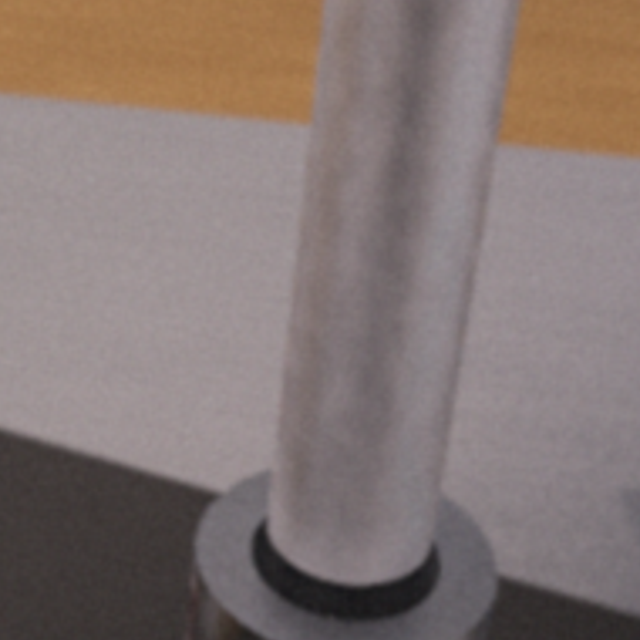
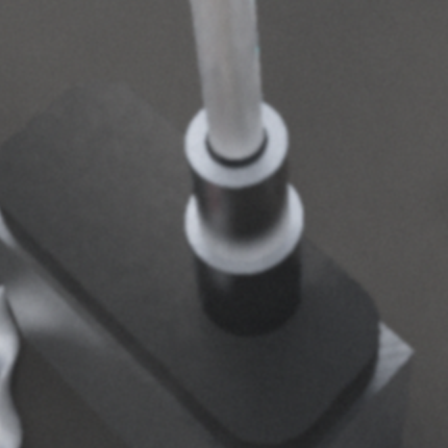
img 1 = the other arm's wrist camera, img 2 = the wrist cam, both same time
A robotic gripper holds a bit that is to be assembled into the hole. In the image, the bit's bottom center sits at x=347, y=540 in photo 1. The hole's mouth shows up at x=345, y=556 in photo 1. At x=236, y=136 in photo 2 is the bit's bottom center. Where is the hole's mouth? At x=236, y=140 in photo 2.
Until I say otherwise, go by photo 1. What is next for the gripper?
It's lined up and straight, so slide it straight in.

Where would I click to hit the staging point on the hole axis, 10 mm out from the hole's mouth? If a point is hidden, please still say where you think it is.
x=365, y=409

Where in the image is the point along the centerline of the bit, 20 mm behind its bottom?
x=390, y=227

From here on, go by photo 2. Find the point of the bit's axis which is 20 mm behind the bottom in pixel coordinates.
x=229, y=64

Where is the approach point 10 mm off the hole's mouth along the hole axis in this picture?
x=233, y=105

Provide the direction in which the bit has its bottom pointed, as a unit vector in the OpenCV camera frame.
[0.01, 0.65, 0.76]

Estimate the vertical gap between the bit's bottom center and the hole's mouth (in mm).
1 mm

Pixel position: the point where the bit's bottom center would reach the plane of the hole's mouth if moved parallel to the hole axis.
x=236, y=140

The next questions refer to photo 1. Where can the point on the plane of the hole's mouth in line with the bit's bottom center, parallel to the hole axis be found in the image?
x=345, y=557
